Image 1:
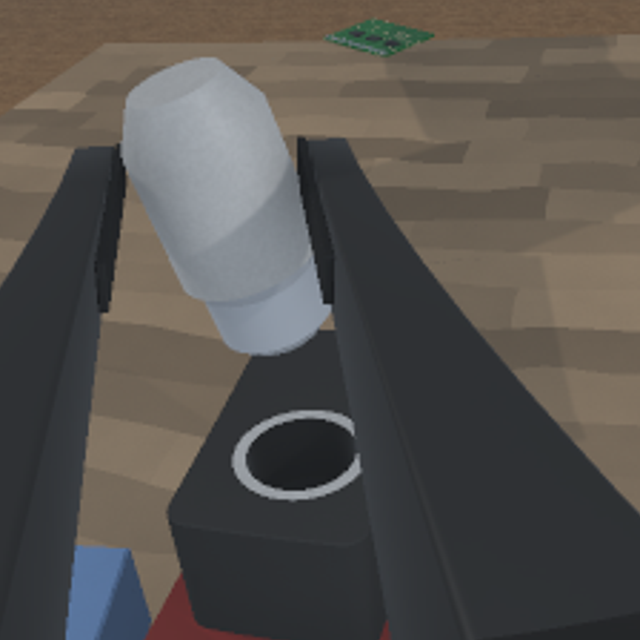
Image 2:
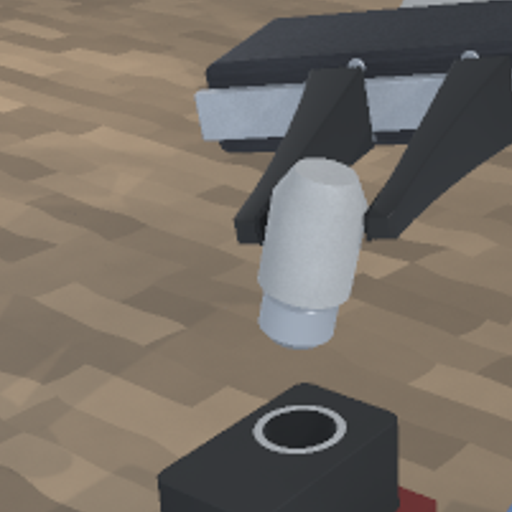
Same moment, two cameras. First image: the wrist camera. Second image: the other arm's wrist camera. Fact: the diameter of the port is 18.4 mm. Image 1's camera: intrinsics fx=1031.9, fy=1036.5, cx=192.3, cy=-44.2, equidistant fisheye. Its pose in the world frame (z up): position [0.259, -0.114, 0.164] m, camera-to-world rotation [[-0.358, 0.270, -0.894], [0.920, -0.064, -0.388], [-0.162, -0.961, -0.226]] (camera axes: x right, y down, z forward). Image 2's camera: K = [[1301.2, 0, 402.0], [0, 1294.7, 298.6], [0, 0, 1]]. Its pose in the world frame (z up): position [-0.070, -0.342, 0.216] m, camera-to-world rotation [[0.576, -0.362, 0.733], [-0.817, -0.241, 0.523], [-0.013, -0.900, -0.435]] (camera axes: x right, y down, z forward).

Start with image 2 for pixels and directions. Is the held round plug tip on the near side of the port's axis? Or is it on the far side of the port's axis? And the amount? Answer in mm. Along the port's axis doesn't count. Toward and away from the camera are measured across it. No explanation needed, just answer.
Far side, 0.2 mm

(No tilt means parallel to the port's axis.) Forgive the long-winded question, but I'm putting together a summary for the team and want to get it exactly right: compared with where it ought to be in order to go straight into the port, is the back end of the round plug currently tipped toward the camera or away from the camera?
Toward

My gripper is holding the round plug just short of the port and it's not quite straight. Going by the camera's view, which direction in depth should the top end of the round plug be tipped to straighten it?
Away from the camera

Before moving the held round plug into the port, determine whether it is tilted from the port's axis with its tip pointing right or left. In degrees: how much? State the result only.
Left, 12 degrees

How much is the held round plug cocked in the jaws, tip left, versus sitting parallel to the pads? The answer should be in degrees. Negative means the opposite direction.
+20
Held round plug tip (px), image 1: (283,328)
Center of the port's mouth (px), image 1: (301,453)
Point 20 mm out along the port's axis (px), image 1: (286,357)
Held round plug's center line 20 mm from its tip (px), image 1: (235,221)
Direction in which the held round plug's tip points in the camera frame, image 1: [0.38, 0.90, 0.21]
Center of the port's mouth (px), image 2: (299,428)
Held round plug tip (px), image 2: (294,335)
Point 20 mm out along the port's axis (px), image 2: (295,356)
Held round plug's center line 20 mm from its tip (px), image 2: (308,262)
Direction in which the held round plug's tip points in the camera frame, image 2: [-0.20, 0.86, 0.47]
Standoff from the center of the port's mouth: 25.6 mm
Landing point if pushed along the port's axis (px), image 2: (299,428)
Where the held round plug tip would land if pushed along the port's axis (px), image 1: (302,453)
